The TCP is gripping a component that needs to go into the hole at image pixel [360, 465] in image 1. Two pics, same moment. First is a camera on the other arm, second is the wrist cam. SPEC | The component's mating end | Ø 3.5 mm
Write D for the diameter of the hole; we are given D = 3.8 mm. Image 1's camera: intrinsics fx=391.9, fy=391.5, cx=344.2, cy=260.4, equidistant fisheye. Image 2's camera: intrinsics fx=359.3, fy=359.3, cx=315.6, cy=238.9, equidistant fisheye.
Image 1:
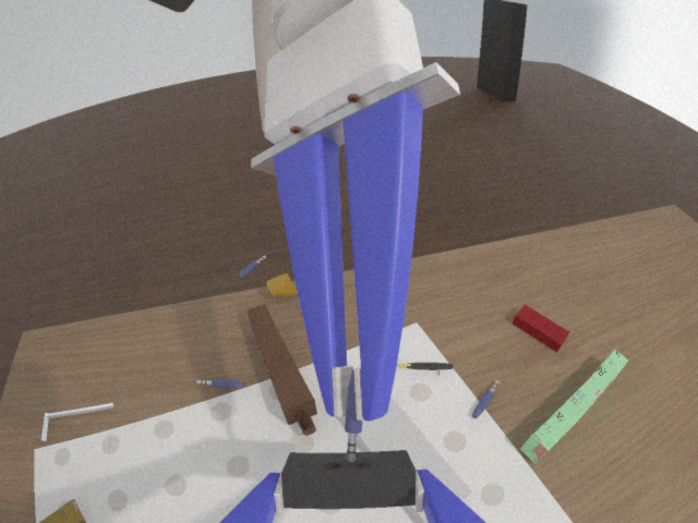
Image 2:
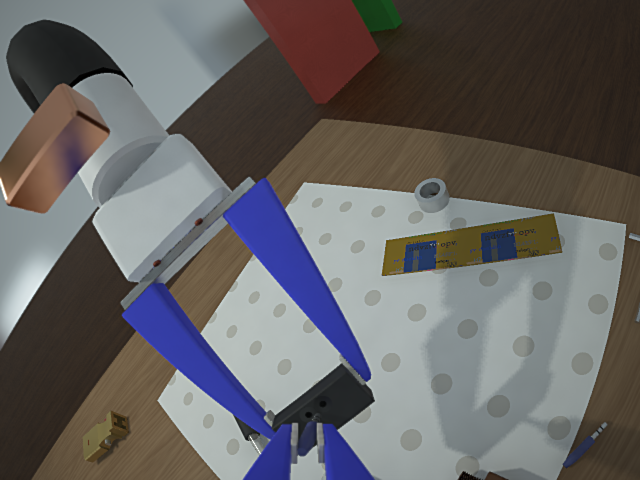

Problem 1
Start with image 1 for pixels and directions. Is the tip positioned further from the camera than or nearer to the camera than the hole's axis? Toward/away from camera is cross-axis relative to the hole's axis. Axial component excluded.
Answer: further
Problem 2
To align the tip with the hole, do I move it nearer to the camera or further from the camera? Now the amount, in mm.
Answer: nearer, 3.3 mm
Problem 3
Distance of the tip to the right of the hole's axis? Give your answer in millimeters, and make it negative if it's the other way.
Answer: -3.7
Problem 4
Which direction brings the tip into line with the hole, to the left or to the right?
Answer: right
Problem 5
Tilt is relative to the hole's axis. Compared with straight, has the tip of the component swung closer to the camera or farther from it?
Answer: farther
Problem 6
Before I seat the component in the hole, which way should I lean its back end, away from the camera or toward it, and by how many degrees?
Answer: Away from the camera, by 8 degrees.
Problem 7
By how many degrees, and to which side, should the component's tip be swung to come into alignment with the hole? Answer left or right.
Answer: 5 degrees, right
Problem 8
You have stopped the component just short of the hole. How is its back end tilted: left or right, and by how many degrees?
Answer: Right, 5°
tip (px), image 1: (350, 460)
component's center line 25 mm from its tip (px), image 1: (355, 404)
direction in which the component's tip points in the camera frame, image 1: [-0.07, 1.00, -0.01]
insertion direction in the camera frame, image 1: [0.02, 0.99, -0.15]
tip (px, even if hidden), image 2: (318, 415)
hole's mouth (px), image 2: (308, 414)
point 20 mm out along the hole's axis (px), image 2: (306, 433)
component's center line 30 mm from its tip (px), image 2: (306, 442)
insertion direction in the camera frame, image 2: [0.03, 0.02, 1.00]
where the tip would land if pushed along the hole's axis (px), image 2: (318, 415)
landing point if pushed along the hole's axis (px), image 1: (350, 462)
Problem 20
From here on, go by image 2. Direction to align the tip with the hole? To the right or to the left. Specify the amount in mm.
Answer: left, 4.9 mm
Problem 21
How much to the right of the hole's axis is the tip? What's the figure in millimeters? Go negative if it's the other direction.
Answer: 4.9
